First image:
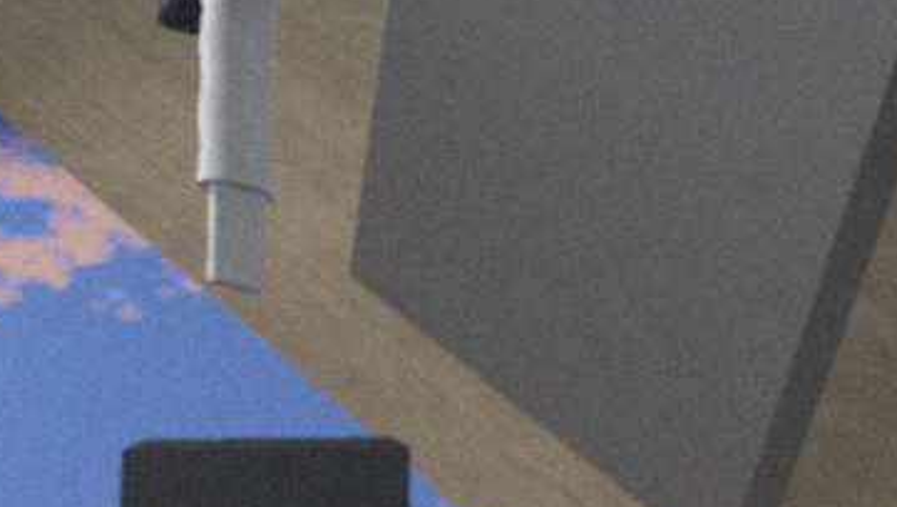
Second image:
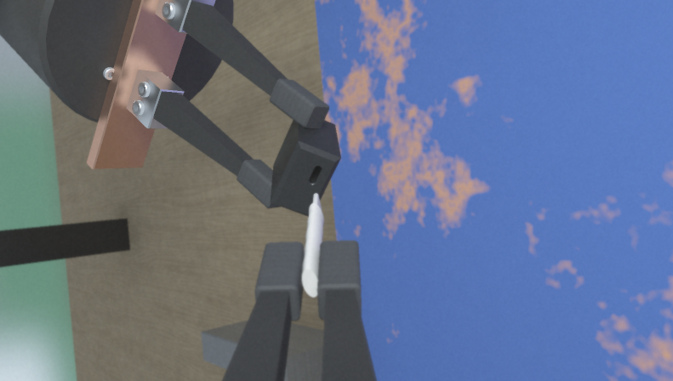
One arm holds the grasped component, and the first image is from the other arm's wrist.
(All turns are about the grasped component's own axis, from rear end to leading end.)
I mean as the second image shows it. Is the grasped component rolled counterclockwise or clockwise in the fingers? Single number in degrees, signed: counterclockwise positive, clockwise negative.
+9

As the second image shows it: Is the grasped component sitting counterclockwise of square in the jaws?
yes

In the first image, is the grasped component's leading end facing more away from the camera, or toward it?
toward

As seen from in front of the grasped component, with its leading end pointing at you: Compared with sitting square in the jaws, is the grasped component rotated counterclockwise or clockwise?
clockwise
